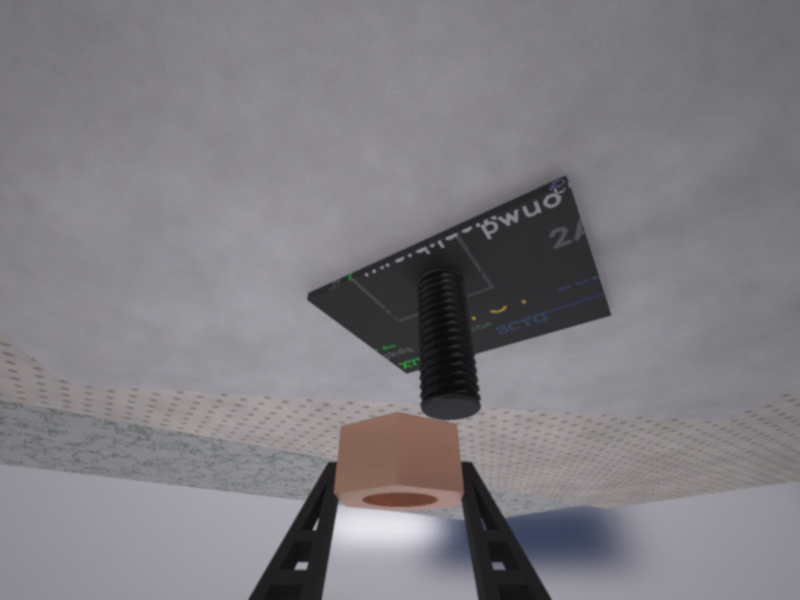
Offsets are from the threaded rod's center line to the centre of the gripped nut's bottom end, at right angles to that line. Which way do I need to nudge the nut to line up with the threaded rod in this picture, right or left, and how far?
Right, 19 mm
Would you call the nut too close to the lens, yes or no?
Yes
